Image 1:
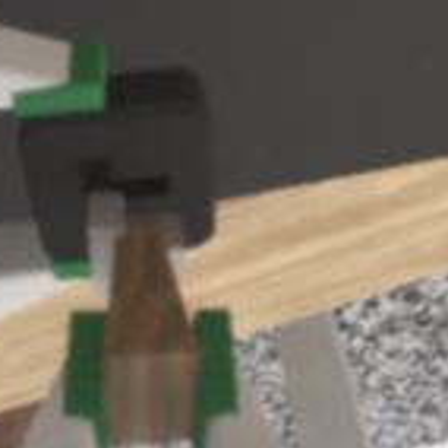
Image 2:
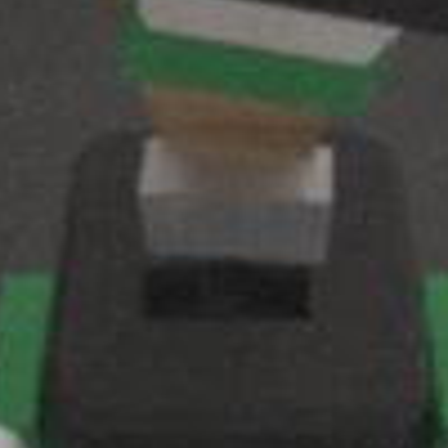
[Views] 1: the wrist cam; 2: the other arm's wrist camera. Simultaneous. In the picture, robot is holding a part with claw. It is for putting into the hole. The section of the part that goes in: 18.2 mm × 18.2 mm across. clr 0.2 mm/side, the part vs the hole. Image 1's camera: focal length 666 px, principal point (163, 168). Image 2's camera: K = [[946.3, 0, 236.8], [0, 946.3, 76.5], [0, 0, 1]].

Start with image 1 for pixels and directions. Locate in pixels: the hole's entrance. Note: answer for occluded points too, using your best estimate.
(126, 189)
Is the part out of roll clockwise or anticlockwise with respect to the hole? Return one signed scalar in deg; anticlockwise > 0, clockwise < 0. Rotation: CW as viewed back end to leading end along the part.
-4
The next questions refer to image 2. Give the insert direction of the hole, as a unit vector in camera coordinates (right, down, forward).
[0.00, 0.69, 0.72]
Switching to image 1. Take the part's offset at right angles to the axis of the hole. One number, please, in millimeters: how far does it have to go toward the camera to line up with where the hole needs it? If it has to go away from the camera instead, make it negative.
+1.8 mm
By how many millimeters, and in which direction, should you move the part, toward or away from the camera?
1.8 mm toward the camera
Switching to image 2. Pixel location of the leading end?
(242, 191)
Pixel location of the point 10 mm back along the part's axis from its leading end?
(241, 131)
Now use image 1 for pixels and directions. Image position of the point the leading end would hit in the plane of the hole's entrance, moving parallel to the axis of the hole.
(132, 195)
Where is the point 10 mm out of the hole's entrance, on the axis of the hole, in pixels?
(128, 220)
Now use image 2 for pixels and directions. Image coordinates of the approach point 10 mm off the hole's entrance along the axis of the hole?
(224, 195)
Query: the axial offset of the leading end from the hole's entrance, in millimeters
9.0 mm
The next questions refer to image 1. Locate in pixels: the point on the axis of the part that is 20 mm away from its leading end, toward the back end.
(141, 296)
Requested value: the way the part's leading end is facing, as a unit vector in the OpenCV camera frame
[-0.10, -0.59, 0.80]
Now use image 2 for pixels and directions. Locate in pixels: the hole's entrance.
(225, 247)
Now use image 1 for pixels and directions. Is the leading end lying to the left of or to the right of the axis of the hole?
Right
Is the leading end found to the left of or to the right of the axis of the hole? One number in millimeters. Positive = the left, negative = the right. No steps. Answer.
-1.3
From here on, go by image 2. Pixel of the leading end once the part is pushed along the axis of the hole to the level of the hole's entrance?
(242, 238)
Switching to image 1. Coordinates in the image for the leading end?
(135, 223)
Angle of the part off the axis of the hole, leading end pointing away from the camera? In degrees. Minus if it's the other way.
1
